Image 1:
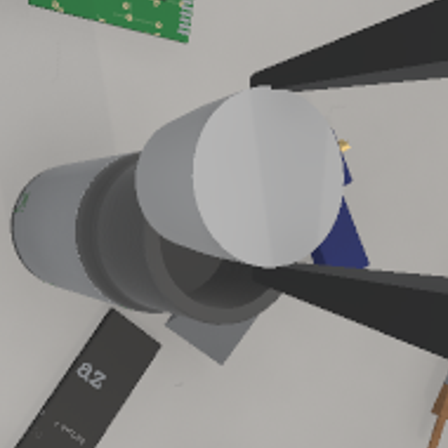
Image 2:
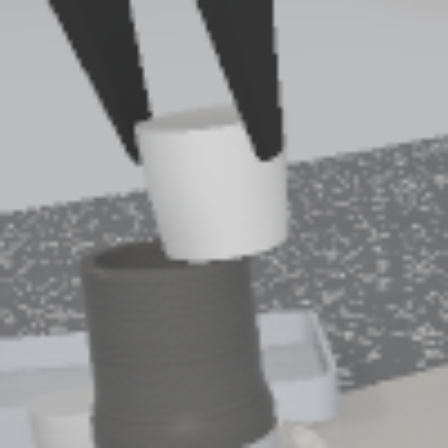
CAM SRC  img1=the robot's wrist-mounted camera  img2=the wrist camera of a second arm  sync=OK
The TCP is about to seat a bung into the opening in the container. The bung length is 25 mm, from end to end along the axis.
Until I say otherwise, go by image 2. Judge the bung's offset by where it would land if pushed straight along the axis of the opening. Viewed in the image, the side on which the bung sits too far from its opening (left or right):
Right

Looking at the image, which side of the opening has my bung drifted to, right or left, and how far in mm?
Right, 12.3 mm

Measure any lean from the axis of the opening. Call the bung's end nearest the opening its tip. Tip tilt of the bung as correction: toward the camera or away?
As correction, the tip should be tilted 3° toward the camera.

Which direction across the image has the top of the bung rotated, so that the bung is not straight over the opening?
Left

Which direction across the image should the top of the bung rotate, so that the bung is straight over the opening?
Right

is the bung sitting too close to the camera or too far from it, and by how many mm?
too close to the camera, 1.4 mm
